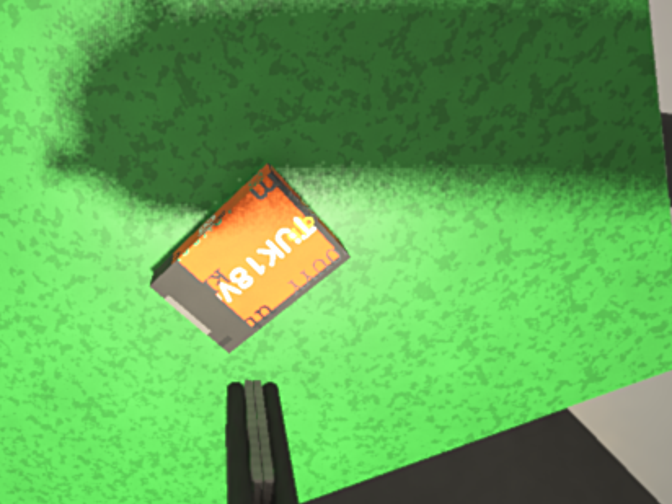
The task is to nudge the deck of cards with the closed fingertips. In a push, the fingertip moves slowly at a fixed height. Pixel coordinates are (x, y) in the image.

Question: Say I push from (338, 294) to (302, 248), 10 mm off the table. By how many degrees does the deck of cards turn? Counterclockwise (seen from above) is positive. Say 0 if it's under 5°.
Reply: 24
